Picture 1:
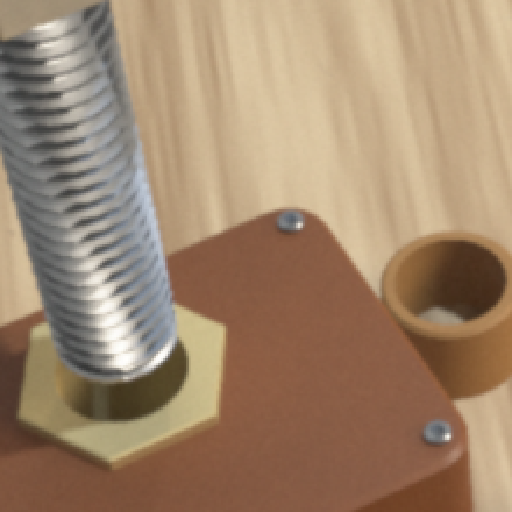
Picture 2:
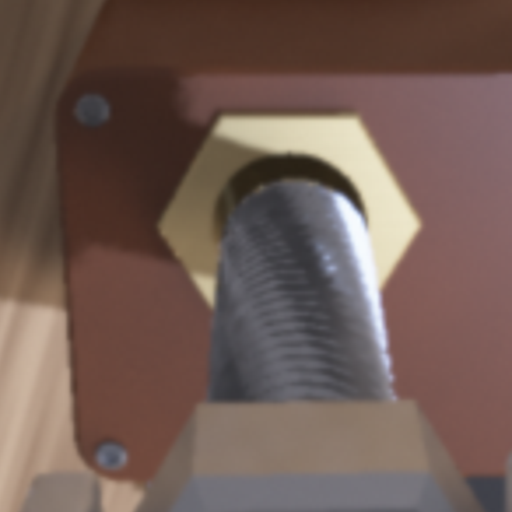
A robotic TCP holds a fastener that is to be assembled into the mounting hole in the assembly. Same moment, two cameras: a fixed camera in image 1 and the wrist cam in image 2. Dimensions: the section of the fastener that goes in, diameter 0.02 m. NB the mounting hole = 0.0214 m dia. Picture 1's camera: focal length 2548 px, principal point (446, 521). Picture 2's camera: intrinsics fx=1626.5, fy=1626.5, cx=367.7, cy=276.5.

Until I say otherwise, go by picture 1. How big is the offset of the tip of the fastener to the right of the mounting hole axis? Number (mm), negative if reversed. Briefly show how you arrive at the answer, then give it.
Tip at (116, 336), mounting hole at (121, 369)
Gap along the axis ≈ 8.1 mm
Pushed straight in, it lands at (124, 369)
Its miss has a component of 2.3 px to the right
Scale that way ≈ 6.35 px/mm
Offset = 2.3 / 6.35 = 0.4 mm
=> +0.4
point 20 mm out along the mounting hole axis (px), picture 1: (101, 286)
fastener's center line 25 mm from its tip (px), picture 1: (90, 228)
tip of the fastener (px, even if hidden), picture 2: (293, 248)
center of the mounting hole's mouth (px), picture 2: (289, 226)
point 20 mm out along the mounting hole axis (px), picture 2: (292, 279)
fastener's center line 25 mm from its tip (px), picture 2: (296, 321)
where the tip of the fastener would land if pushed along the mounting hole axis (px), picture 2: (292, 228)
